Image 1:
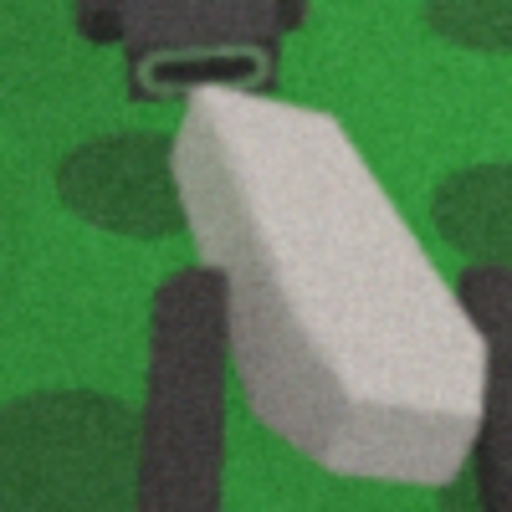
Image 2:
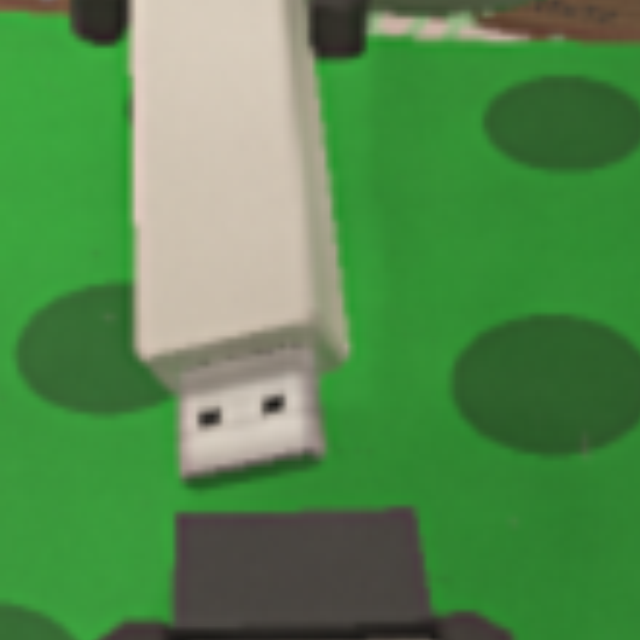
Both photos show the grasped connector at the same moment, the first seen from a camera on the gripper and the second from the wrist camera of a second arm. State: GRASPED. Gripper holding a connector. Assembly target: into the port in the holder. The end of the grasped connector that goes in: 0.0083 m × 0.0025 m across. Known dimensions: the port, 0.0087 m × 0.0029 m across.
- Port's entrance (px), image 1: (204,70)
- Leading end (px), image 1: (236,107)
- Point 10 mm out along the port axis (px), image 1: (219,156)
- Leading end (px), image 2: (252,473)
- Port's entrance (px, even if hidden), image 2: (292,552)
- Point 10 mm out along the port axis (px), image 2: (283,428)
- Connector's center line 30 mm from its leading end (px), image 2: (223,58)
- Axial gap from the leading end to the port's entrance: 5.5 mm
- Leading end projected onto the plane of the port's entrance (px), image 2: (256,543)
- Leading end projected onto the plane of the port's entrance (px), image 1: (227,61)
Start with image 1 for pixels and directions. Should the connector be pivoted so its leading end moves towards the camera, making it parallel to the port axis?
Yes
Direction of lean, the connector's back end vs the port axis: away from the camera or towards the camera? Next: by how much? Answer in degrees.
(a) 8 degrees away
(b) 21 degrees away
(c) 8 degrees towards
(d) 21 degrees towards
d
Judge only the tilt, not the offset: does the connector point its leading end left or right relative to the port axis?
Left
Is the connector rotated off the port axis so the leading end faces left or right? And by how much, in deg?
Left, 5 degrees
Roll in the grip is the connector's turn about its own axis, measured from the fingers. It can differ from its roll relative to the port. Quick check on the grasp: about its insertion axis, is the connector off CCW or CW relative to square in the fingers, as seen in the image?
CW
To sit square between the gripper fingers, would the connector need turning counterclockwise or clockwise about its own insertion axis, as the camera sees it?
Counterclockwise
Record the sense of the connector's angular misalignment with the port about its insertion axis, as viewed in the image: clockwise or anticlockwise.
clockwise
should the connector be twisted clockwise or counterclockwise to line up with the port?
counterclockwise
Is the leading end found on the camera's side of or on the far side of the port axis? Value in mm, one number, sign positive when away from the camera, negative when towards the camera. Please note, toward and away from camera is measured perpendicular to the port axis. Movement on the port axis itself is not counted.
-0.5
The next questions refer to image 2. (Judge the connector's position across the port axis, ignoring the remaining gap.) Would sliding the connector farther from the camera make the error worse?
No
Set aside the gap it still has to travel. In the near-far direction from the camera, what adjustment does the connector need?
Move it farther from the camera.
